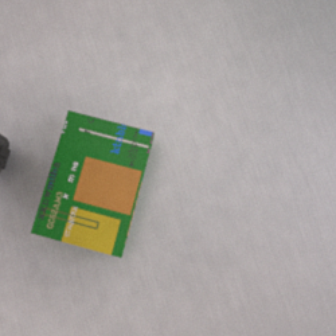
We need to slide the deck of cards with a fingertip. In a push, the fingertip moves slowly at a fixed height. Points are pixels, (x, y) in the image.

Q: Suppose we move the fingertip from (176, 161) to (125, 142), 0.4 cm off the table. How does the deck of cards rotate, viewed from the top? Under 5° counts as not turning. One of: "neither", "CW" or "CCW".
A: CCW
